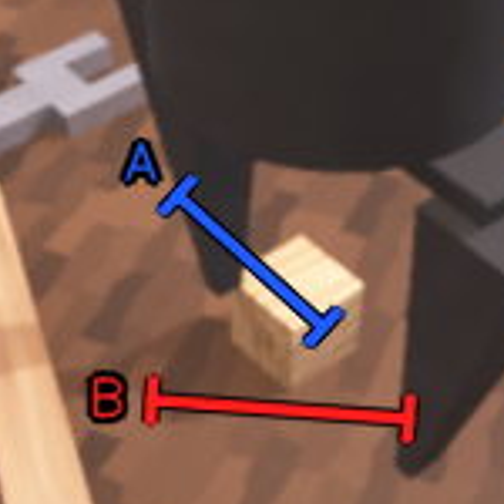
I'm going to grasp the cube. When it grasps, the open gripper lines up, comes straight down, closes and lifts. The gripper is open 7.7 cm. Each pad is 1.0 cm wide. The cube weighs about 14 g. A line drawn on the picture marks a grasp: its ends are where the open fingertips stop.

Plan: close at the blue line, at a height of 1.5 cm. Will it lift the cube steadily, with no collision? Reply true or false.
false
